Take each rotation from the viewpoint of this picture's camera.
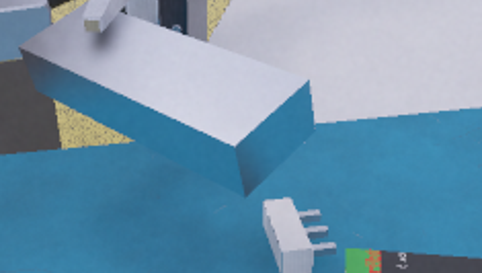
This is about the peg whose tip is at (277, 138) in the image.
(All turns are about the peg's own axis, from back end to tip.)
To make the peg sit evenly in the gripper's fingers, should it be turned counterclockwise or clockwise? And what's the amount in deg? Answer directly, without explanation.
clockwise, 14°
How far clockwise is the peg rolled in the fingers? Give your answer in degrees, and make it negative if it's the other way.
-14
